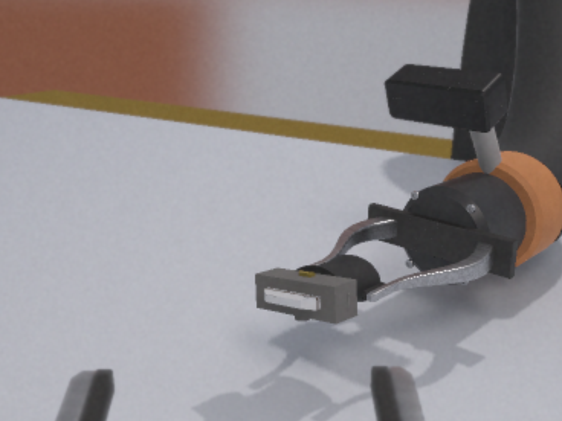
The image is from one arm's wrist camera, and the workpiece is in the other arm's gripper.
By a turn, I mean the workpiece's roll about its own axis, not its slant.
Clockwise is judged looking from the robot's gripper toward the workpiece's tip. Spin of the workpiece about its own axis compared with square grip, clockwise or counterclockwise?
clockwise
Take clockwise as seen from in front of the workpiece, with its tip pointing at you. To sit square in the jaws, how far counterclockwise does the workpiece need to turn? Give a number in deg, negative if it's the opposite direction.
-10
